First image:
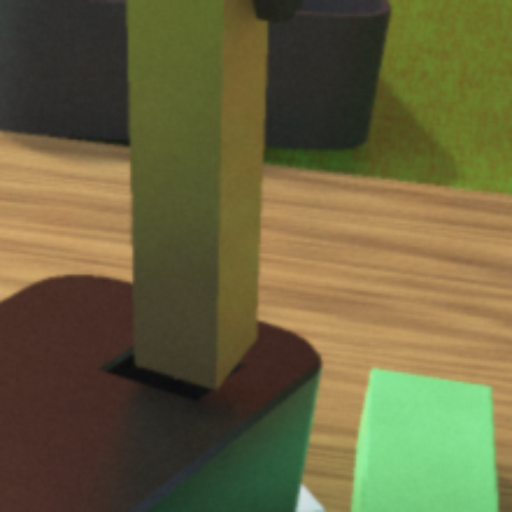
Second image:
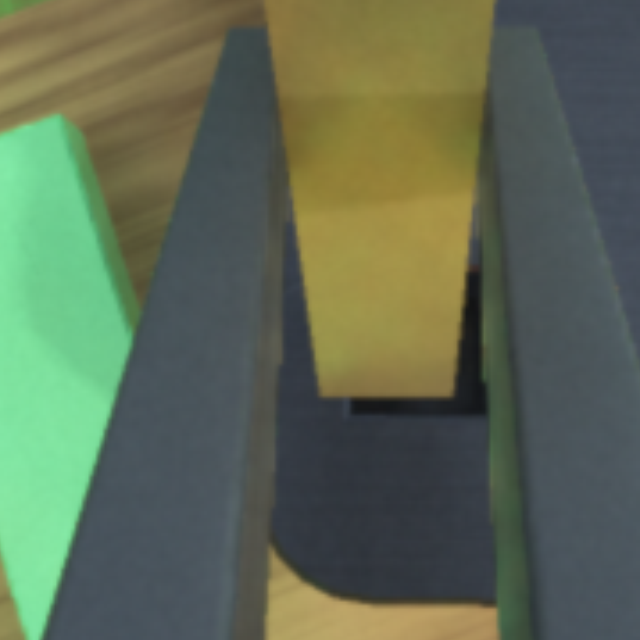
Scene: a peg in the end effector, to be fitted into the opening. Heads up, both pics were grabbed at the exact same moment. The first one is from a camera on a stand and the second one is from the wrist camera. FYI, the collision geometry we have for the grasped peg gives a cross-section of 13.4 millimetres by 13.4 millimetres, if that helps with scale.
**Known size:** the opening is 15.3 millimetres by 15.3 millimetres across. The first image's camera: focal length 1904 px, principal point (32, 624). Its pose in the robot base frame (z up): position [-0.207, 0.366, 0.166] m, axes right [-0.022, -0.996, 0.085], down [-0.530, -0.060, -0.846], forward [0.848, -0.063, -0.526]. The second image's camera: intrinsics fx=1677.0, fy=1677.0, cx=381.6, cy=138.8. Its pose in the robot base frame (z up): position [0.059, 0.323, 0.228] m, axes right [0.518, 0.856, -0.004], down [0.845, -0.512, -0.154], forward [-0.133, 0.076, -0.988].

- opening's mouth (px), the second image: (423, 342)
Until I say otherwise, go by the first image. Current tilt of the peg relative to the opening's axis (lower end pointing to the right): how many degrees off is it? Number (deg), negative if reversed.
6
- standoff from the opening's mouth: 3 mm
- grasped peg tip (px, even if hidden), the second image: (386, 334)
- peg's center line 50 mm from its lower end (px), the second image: (383, 125)
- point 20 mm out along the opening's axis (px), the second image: (427, 335)
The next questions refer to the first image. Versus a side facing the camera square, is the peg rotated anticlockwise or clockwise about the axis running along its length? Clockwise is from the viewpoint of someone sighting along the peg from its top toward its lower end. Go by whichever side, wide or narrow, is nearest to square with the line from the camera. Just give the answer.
clockwise
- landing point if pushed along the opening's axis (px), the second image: (386, 336)
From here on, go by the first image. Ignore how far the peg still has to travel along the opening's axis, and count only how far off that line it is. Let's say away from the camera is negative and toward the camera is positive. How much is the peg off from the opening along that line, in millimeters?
+2 mm
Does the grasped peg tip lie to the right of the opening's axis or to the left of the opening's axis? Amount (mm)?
right, 3 mm
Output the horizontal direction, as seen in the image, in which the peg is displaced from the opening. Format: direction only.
right
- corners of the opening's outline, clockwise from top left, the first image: (103, 369), (150, 338), (239, 365), (194, 398)
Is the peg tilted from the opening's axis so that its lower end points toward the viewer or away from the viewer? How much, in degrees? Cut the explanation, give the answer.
away, 15°
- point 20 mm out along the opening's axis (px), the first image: (188, 240)
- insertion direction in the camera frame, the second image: [0.00, 0.15, 0.99]
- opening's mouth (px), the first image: (171, 367)
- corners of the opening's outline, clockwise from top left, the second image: (351, 269), (495, 271), (495, 417), (349, 415)
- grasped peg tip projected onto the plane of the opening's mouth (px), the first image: (192, 376)
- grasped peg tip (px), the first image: (195, 354)
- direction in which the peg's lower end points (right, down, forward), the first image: [0.06, 0.69, 0.72]
